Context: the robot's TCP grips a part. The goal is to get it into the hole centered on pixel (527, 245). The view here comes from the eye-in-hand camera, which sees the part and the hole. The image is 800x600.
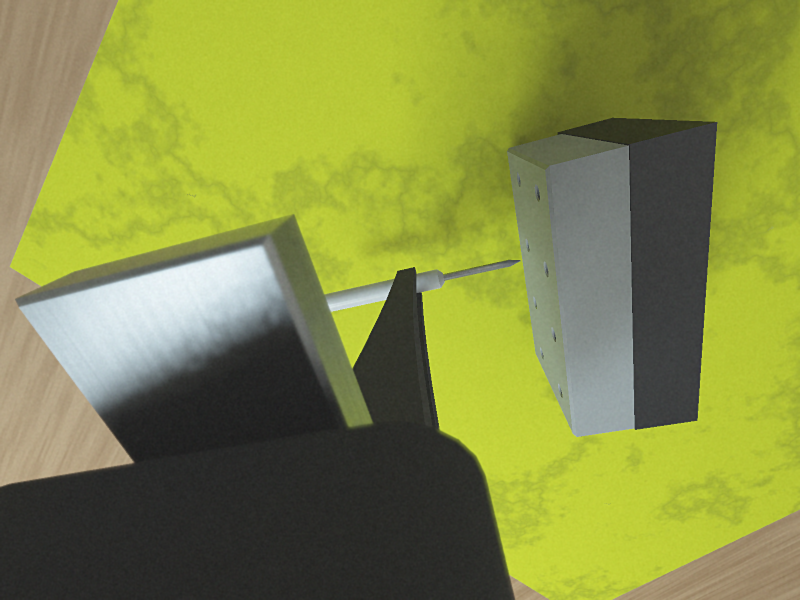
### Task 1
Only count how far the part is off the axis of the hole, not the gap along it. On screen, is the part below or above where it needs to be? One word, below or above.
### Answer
below
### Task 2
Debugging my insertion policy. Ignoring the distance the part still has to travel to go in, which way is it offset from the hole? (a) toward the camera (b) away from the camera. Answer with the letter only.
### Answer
a
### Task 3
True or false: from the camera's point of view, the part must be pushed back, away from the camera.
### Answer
True
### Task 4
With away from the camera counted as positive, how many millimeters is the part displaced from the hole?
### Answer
-12 mm
